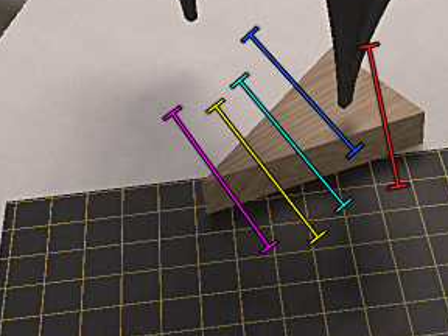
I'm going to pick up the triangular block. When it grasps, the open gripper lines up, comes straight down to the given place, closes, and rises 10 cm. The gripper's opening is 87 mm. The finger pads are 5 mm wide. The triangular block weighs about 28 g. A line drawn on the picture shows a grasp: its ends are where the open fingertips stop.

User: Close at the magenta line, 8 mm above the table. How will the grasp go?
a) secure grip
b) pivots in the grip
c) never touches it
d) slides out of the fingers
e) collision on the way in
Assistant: a
